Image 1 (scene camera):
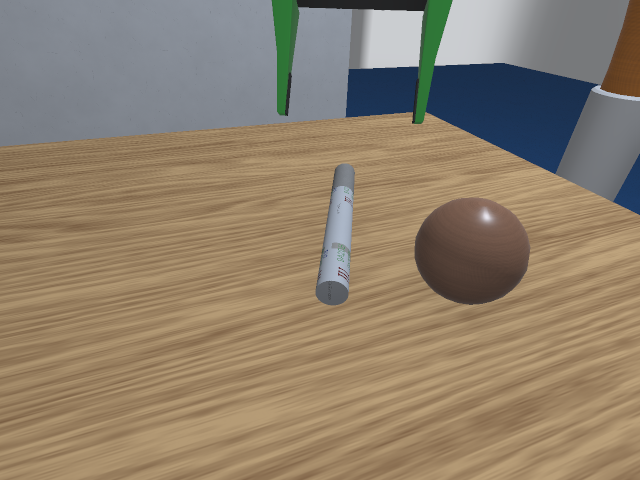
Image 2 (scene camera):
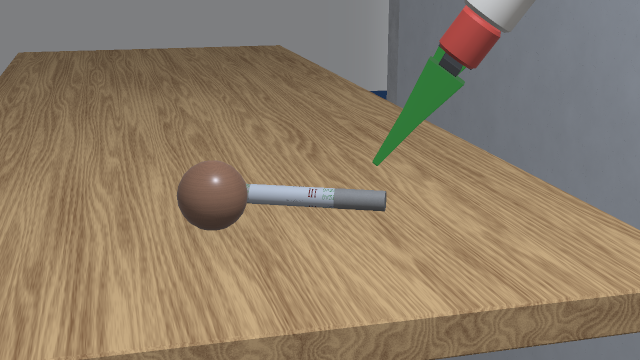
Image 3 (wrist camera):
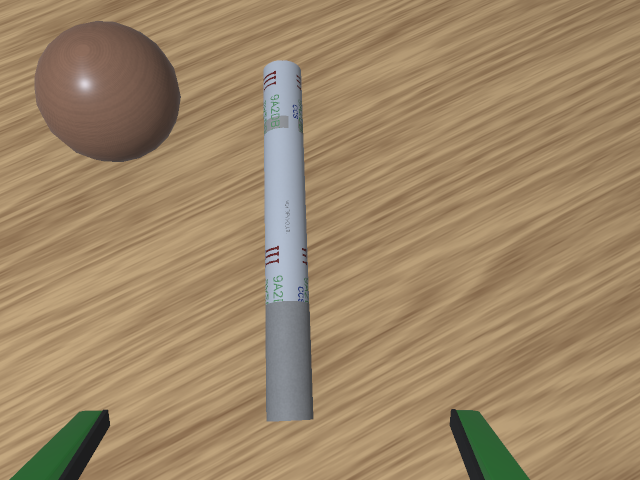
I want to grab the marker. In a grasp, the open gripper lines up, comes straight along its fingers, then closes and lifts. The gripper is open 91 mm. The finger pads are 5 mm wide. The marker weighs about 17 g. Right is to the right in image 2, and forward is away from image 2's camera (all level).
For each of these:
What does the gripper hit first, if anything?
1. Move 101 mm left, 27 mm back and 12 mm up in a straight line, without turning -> Nothing
